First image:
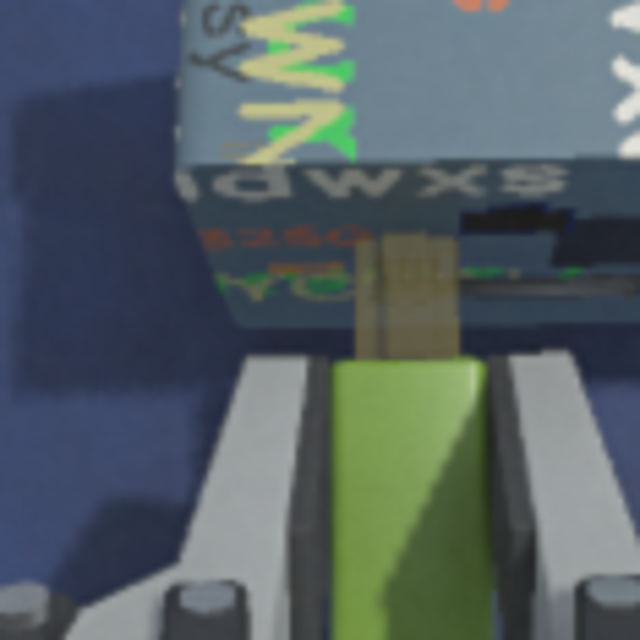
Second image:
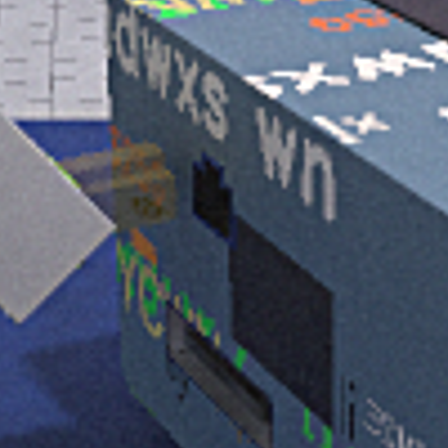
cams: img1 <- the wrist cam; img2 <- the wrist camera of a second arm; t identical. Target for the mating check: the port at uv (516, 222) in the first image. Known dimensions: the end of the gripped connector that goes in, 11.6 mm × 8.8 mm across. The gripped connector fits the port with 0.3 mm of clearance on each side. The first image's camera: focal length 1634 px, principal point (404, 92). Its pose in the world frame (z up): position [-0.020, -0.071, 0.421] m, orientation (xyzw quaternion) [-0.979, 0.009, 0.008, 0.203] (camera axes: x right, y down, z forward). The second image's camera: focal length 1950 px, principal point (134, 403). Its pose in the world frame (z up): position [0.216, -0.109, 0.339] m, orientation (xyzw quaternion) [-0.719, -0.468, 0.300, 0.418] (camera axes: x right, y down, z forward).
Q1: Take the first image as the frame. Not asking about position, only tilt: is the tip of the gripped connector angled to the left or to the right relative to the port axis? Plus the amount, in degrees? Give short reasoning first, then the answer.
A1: Tip at (405, 245)
30 mm back along its center line: (410, 505)
If it were straight, that would be at (409, 504)
The difference has a component of 0.8 px to the right
At about 9.02 px/mm, that's 0.8 / 9.02 = 0.1 mm
Its back end leans asin(0.1 / 30) = 0° that way
Final answer: 0 degrees
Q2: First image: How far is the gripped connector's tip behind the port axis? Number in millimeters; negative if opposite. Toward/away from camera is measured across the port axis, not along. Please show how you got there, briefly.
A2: The first image: tip at (405, 245), port at (516, 222)
The second image: tip at (160, 183), port at (213, 203)
Let g be the gap along the axis, d the offset away from the first image's camera, and s the offset to the right in the first image
s ≈ -13.1 mm
In the first image it looks 2.3 mm out along the axis: 0.95 g + 0.32 d + 0.01 s = 2.3
In the second image it looks -4.2 mm across the axis (down is positive): 0.92 d + 0.39 s = -4.2
Solving: g = 2.2 mm, d = 1.0 mm
Final answer: 1.0
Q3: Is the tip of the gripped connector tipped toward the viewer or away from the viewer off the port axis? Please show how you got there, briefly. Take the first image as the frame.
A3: If it were straight, the gripped connector would be seen about 72° from end-on
It's seen about 74° from end-on
Its back end leans 74 - 72 = 2° away from the viewer, so its tip points toward the viewer
Final answer: Toward
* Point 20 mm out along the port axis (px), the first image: (523, 390)
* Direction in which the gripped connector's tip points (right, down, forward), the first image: [-0.02, -0.93, 0.37]
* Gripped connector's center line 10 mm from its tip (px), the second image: (95, 197)
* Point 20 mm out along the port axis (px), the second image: (76, 230)
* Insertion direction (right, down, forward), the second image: [0.92, -0.21, 0.32]
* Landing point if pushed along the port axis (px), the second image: (174, 180)
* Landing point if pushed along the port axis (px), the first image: (405, 227)
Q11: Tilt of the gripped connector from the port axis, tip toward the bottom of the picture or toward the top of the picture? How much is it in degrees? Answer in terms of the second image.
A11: 2 degrees up
